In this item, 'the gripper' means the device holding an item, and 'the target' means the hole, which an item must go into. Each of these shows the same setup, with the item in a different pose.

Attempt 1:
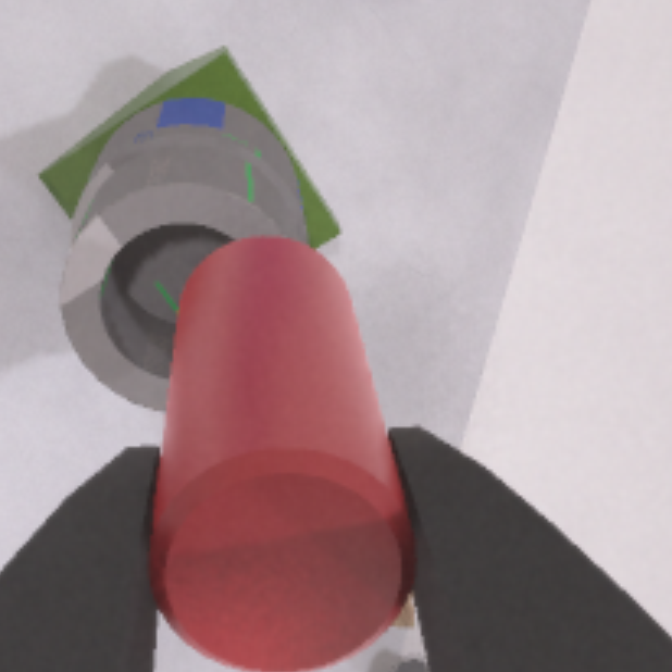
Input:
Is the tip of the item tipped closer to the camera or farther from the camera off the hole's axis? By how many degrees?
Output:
0 degrees
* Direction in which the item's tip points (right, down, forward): [-0.06, -0.41, 0.91]
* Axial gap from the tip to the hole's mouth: 21.1 mm

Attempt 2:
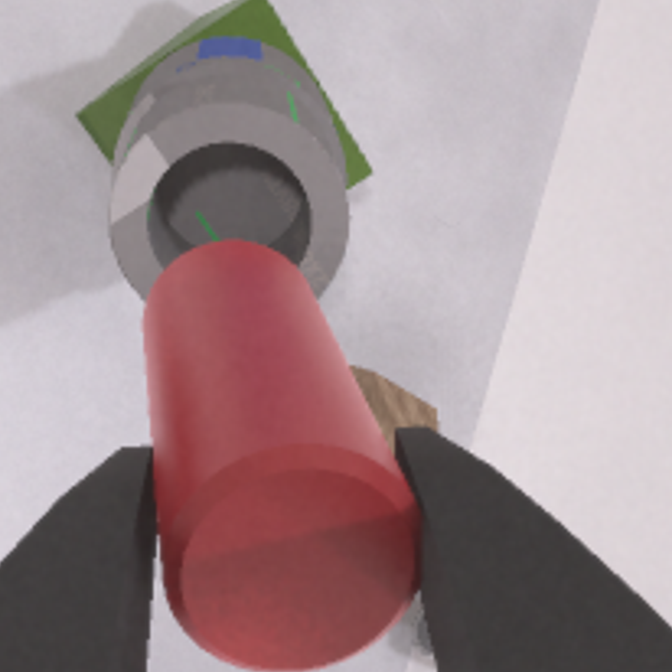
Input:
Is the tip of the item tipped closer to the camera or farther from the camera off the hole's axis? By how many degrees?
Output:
Farther, 1 degree
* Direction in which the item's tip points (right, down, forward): [-0.16, -0.40, 0.90]
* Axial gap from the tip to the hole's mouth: 30.4 mm

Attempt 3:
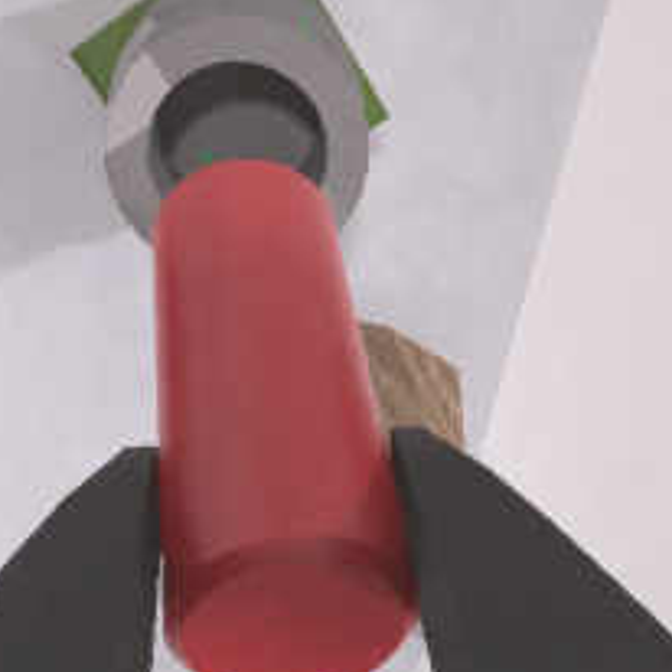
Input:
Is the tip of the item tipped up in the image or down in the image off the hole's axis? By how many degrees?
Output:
Up, 18 degrees
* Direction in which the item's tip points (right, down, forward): [-0.12, -0.67, 0.73]
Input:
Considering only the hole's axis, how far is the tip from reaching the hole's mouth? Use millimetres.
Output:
Can't tell exactly when looking along the axis: probably 2 to 22 mm. A side view would settle it.

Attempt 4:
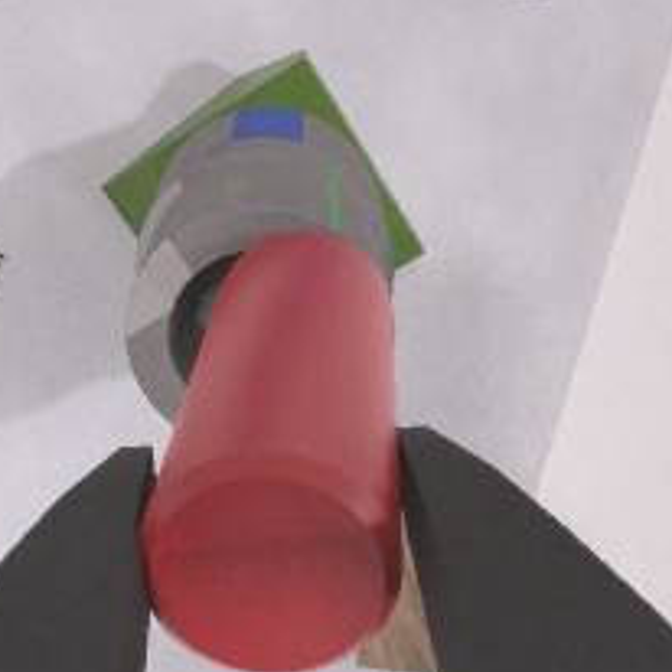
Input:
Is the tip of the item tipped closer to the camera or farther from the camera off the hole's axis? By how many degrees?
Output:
Closer, 1 degree
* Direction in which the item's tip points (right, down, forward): [0.05, -0.43, 0.90]
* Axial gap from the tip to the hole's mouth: 0.9 mm

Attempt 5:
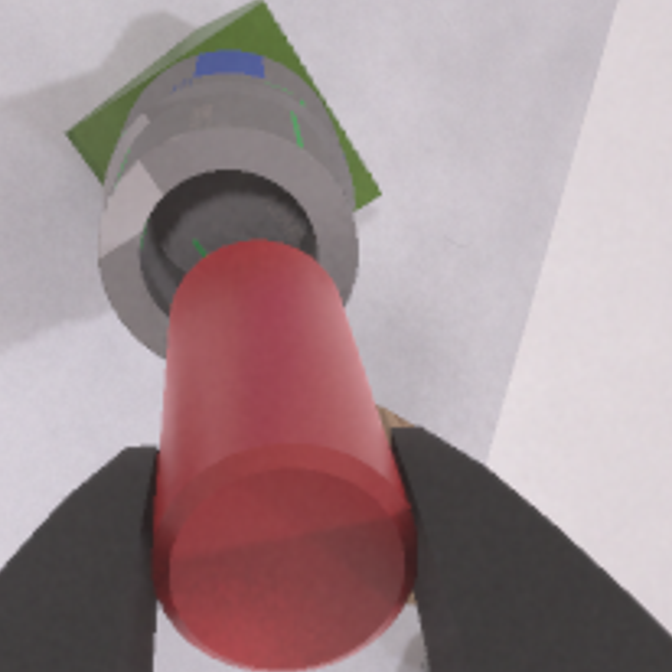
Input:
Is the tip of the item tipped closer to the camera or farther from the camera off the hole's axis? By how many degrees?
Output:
Farther, 1 degree
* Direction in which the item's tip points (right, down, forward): [-0.09, -0.40, 0.91]
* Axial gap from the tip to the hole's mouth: 12.8 mm

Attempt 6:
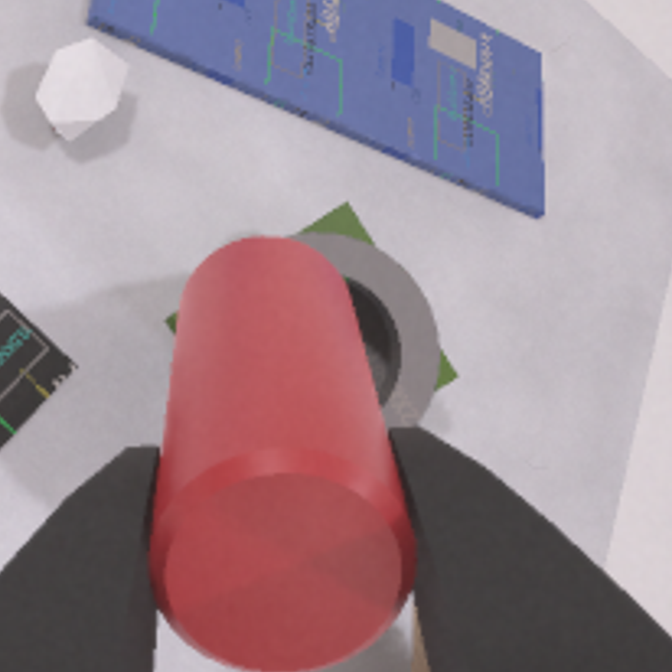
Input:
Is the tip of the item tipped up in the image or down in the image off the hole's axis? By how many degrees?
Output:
Up, 21 degrees
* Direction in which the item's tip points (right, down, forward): [-0.06, -0.41, 0.91]
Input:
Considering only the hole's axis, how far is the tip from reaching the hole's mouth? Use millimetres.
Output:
Can't tell exactly when looking along the axis: probably 2 to 23 mm. A side view would settle it.

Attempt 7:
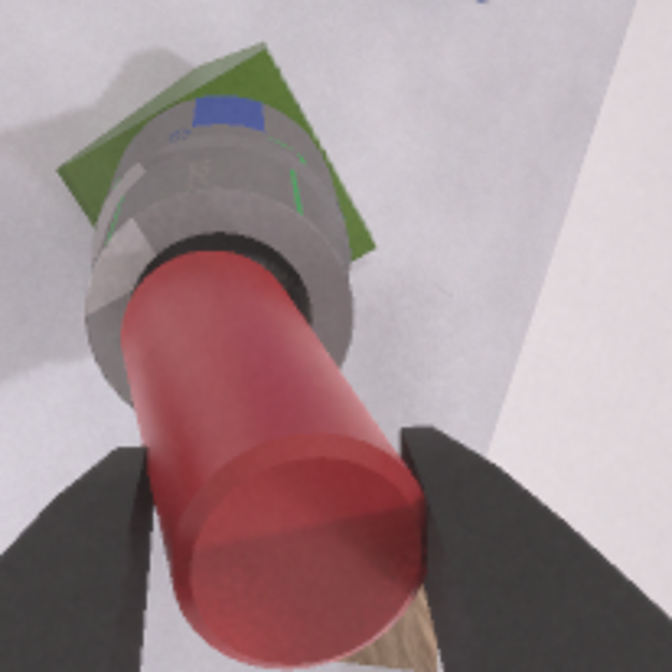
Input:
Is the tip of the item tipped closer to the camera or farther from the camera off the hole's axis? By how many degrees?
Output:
Farther, 3 degrees
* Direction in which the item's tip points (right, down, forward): [-0.22, -0.36, 0.91]
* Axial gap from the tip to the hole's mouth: 4.3 mm

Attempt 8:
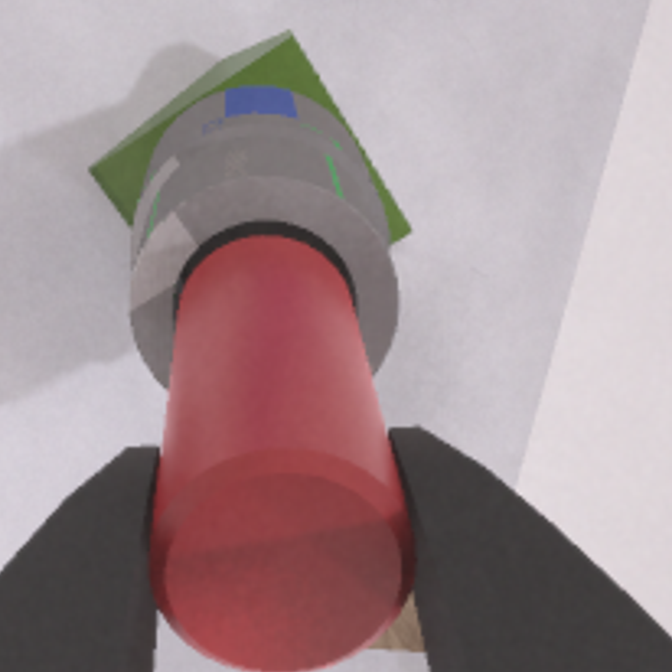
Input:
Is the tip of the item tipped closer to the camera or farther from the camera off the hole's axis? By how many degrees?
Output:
0 degrees
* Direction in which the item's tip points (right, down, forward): [-0.06, -0.41, 0.91]
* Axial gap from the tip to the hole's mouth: 2.6 mm
